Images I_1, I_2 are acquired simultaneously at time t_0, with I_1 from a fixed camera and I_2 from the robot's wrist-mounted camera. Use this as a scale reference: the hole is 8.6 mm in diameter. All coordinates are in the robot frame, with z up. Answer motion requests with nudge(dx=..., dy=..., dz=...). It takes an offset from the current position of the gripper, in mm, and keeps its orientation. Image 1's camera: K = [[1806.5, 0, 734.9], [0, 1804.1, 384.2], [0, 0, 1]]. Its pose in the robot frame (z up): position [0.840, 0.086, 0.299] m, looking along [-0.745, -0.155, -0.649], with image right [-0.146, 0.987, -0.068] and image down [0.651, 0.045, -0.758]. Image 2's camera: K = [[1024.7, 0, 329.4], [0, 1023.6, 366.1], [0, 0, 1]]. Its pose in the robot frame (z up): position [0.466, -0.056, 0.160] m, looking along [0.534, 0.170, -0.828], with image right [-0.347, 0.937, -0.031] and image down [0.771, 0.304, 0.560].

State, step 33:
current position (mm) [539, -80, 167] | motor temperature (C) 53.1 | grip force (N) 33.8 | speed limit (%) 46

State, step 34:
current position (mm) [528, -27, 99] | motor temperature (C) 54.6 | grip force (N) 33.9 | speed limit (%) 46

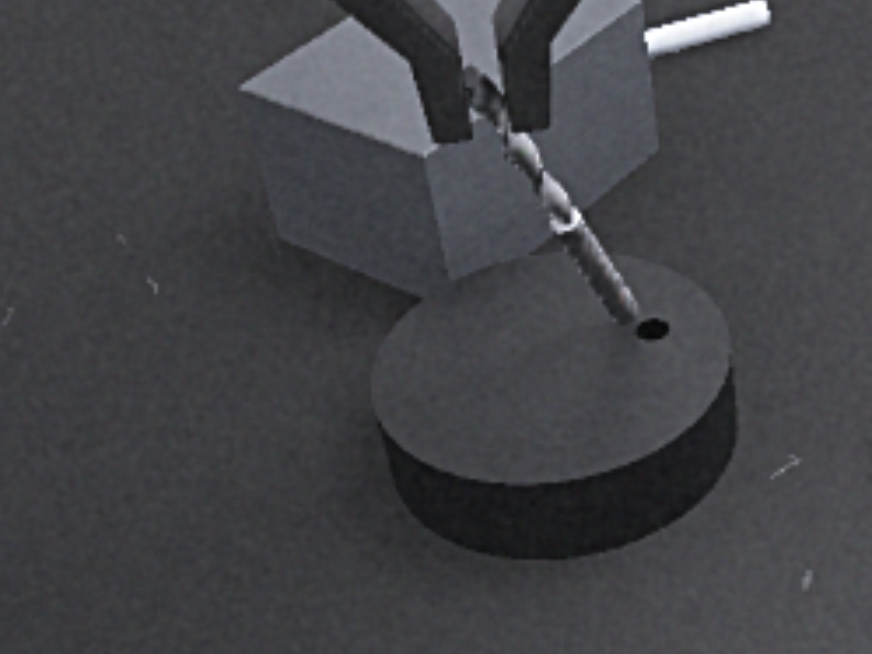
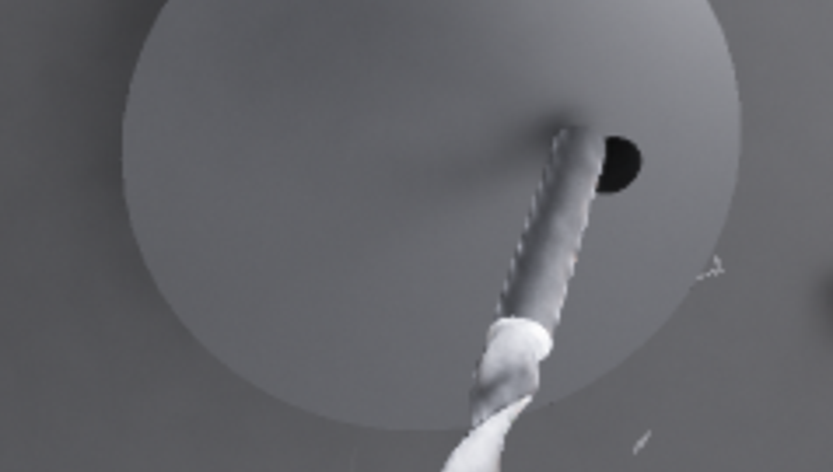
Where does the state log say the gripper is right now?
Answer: [528, -27, 99]
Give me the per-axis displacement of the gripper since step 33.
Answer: [-11, 53, -68]
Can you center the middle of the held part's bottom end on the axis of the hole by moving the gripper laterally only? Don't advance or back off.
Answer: nudge(dx=2, dy=6, dz=0)
